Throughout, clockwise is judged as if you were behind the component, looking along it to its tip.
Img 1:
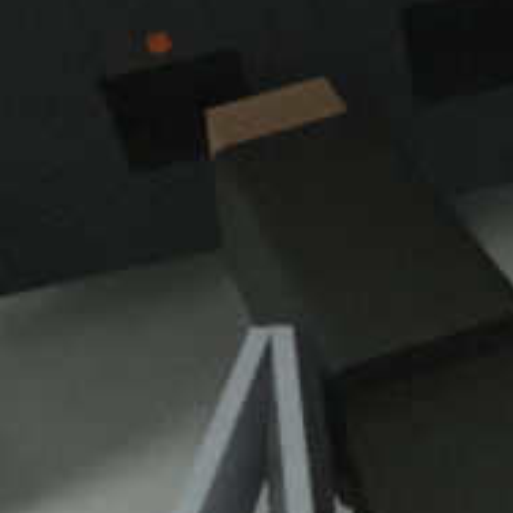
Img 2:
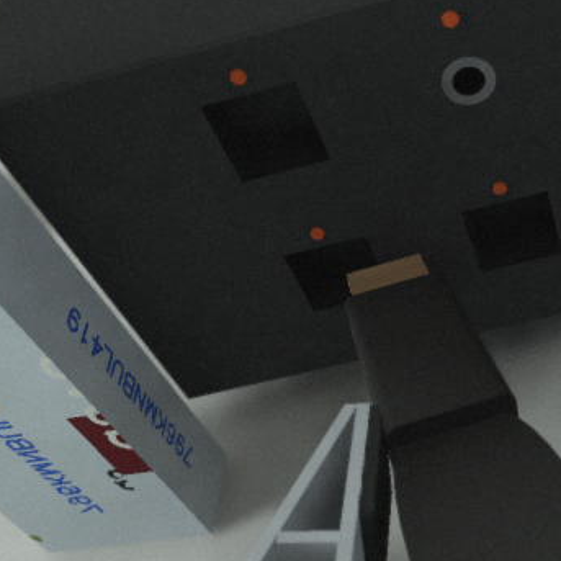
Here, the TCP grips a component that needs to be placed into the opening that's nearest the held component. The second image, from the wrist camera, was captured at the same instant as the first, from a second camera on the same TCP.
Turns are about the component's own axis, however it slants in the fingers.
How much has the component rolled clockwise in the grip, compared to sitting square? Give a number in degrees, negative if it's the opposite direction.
-7
